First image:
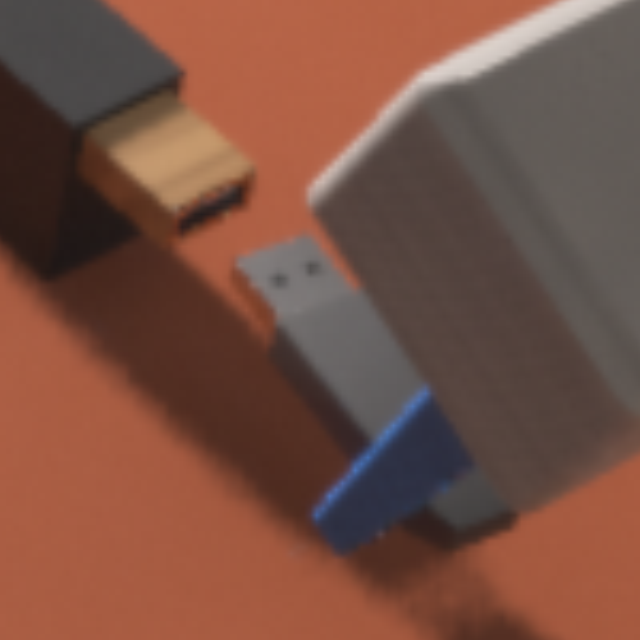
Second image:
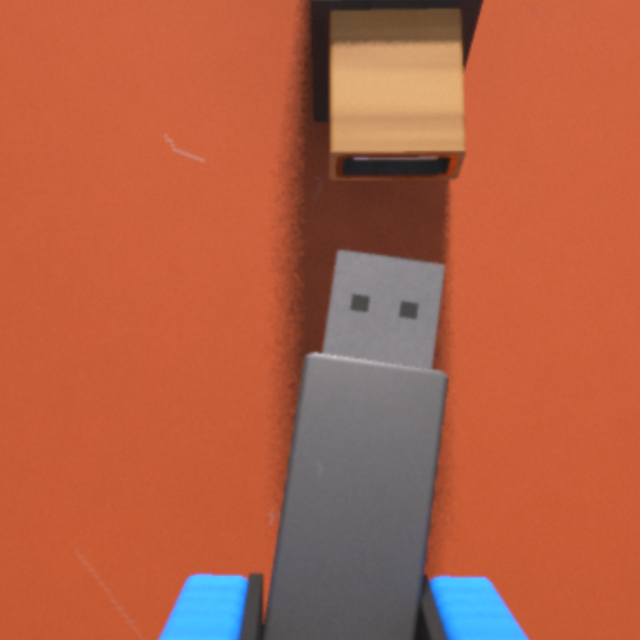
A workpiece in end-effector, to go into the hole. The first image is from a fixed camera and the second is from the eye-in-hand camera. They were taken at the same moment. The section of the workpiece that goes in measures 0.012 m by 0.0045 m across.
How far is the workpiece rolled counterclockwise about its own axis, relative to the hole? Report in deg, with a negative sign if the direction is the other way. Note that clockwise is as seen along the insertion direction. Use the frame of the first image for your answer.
-1
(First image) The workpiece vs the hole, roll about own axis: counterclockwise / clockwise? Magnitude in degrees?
Clockwise, 1 degree
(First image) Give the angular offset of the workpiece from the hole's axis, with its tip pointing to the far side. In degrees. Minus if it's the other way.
+2
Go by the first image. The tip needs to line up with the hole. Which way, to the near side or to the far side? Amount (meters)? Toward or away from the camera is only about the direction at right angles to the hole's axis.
Far side, 0.0019 m
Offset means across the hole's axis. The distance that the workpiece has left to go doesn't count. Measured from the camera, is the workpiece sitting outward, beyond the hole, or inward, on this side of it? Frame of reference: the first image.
Inward
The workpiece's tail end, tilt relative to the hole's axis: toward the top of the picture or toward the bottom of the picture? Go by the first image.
Down
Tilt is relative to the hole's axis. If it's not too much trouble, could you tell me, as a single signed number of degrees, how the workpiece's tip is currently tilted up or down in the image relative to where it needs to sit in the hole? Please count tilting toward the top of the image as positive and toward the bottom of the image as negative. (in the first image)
+9°
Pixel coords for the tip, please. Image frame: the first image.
[268, 256]
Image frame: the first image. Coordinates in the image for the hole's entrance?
[210, 208]
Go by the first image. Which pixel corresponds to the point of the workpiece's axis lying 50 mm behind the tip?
[482, 525]
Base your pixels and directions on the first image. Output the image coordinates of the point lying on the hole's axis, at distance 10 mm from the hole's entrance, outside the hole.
[260, 252]
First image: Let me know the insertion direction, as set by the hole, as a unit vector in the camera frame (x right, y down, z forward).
[-0.60, -0.64, 0.48]
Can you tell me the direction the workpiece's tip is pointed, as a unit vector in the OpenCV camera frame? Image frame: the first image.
[-0.47, -0.73, 0.49]
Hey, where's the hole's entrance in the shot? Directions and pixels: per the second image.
[395, 166]
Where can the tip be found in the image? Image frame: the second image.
[389, 261]
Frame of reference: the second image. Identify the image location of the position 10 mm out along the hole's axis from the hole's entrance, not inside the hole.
[397, 248]
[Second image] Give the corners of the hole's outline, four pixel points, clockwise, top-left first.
[343, 157], [451, 156], [446, 174], [342, 175]
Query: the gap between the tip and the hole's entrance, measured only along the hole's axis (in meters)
0.0122 m
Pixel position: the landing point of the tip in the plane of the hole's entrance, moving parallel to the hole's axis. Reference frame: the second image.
[388, 159]
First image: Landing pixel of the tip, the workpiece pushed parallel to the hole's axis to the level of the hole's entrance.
[207, 202]
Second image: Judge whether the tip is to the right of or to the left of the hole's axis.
Left
